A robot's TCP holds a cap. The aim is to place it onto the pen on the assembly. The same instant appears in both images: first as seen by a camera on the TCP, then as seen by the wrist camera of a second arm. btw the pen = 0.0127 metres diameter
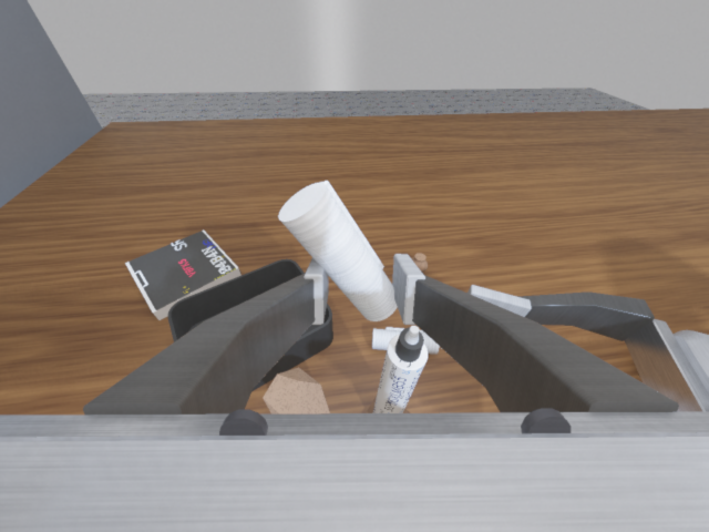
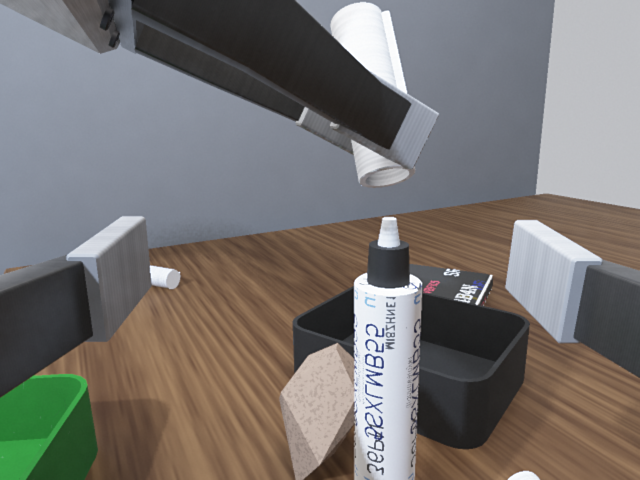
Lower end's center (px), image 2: (387, 177)
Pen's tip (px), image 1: (414, 329)
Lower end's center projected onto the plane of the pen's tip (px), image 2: (386, 206)
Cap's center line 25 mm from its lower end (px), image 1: (352, 267)
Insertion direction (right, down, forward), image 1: [-0.02, 0.70, 0.71]
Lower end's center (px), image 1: (380, 303)
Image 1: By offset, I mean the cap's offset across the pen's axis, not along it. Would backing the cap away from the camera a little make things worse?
Yes
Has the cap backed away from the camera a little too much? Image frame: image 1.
Yes
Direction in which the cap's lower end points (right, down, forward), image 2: [0.15, 0.96, -0.24]
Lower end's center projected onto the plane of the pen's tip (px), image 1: (378, 315)
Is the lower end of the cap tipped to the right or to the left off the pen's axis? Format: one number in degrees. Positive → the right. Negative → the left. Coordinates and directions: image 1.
29
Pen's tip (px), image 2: (389, 218)
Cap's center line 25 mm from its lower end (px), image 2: (373, 106)
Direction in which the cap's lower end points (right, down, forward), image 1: [0.48, 0.64, 0.60]
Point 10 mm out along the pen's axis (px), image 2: (390, 183)
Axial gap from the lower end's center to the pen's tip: 9.3 mm
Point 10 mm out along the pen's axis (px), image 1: (418, 316)
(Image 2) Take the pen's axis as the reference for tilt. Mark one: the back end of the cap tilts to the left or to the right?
left
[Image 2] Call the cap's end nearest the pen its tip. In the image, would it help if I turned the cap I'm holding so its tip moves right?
No
